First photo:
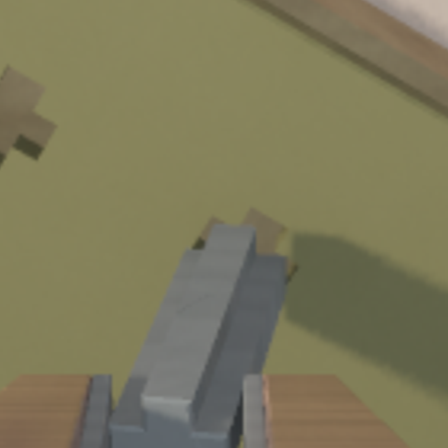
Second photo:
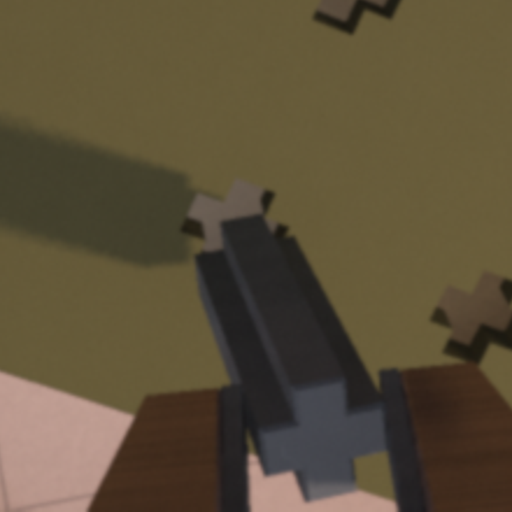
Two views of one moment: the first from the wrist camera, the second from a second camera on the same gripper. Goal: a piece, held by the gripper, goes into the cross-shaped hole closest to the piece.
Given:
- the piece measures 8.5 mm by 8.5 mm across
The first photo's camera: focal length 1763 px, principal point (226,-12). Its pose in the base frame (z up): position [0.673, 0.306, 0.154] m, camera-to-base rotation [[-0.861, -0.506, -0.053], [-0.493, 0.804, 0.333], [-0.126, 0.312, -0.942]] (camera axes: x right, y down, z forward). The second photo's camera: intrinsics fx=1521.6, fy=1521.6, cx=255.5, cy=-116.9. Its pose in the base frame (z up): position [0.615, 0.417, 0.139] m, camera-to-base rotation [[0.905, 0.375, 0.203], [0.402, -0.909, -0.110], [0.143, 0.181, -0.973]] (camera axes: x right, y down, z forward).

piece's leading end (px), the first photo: (236,269)
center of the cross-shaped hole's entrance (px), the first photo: (244,257)
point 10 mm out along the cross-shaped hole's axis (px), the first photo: (235,306)
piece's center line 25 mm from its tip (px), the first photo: (176,430)
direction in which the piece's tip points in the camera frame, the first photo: [0.18, -0.31, 0.94]
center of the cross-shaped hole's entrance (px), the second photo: (235,229)
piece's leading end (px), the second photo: (246,263)
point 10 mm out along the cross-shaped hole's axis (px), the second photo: (247,287)
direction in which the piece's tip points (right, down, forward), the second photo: [-0.19, -0.18, 0.97]
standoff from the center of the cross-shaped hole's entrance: 4.5 mm
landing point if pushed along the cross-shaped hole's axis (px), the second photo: (240,237)
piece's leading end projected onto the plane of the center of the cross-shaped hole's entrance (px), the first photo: (240,248)
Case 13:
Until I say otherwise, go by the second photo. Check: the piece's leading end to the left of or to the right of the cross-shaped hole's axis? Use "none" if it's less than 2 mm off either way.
none
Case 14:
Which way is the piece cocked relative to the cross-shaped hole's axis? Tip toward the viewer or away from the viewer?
away
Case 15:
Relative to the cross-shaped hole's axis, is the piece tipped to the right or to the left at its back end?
right
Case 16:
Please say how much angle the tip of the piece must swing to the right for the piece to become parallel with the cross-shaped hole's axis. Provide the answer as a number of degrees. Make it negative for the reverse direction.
5
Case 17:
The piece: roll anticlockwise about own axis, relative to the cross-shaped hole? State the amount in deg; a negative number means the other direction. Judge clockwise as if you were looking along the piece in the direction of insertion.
30
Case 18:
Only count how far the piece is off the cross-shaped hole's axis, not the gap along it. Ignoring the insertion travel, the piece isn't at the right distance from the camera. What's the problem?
It's too far from the camera.
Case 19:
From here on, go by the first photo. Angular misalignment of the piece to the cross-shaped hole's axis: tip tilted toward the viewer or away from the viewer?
toward
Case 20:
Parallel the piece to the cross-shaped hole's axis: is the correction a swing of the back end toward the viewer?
yes
